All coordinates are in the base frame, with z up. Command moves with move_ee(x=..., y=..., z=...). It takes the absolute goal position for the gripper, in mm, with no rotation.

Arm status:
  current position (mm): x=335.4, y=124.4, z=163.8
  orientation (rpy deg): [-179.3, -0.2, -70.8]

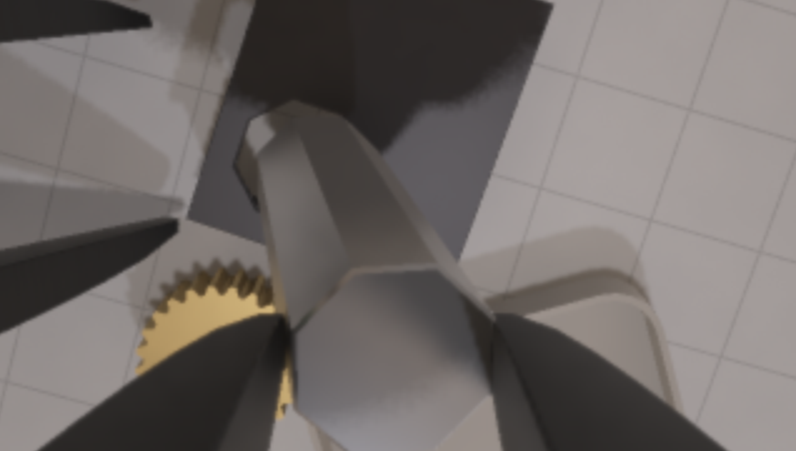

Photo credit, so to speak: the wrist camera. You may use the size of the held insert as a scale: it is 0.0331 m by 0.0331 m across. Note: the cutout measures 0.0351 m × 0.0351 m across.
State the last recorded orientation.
[-179.3, -0.2, -70.8]
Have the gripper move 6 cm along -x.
move_ee(x=275.4, y=124.4, z=163.8)
